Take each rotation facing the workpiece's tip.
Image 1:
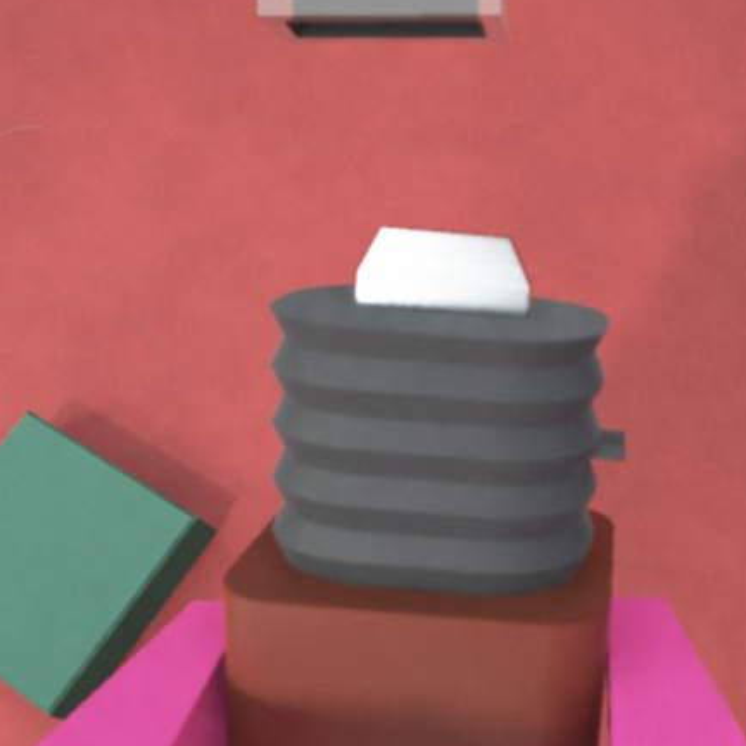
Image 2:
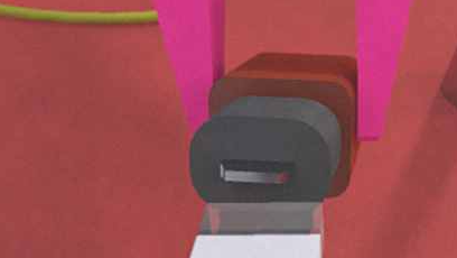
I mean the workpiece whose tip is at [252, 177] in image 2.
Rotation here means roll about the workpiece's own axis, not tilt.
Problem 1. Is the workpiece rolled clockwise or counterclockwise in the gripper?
Clockwise
